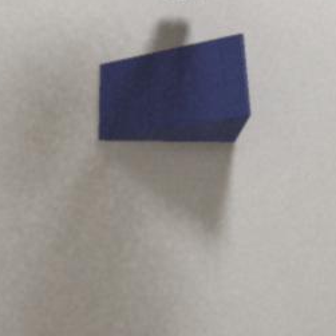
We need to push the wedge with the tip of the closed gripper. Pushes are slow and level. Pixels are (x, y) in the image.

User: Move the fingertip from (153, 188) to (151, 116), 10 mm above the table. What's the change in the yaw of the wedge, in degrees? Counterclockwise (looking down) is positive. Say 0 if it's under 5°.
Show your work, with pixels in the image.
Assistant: In the image, it goes mostly up.
The center of mass is at (187, 93).
The push's line passes left of the center of mass.
Pushing up, left of the center of mass, turns it clockwise.
Answer: -16
